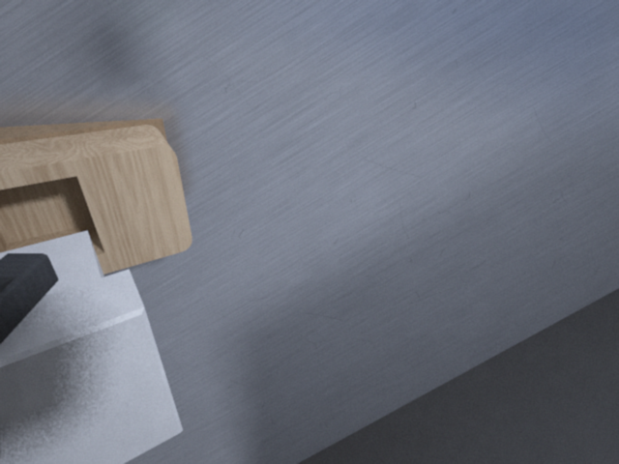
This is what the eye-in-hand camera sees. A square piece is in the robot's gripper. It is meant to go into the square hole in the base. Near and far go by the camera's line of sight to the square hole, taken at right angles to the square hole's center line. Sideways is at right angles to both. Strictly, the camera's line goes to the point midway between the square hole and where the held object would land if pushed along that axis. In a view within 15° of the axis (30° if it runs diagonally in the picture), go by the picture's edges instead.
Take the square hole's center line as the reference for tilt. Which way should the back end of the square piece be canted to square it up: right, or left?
It should be canted left.

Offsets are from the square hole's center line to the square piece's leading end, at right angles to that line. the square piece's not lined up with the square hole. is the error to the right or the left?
to the right

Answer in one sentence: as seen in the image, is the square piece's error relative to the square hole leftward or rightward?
Its error is rightward.

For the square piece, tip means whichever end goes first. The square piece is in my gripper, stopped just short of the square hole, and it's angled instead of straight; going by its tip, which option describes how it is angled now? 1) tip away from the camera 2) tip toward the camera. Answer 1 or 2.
1

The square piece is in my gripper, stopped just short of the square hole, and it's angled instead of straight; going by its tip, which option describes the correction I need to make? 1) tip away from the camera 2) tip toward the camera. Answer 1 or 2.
2

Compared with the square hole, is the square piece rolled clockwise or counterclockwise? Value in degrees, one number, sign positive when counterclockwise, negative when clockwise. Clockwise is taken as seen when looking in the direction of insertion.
0

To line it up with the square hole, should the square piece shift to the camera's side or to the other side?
the camera's side
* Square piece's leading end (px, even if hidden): (46, 287)
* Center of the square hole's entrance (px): (38, 229)
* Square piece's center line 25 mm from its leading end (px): (49, 330)
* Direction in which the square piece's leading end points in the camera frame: [-0.55, -0.44, 0.71]
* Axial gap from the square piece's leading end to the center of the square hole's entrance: 31.3 mm
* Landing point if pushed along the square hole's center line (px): (46, 241)
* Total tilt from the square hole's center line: 5 degrees
